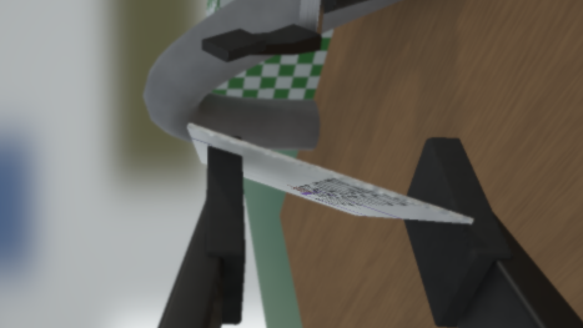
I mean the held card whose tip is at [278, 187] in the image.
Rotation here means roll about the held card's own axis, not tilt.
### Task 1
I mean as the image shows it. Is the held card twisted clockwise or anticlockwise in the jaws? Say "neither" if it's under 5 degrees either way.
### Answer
Clockwise
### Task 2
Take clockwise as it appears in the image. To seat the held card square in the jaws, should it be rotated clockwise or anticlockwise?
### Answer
Anticlockwise
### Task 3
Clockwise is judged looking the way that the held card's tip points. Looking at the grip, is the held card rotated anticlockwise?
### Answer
No
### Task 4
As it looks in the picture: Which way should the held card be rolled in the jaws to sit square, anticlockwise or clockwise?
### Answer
Anticlockwise
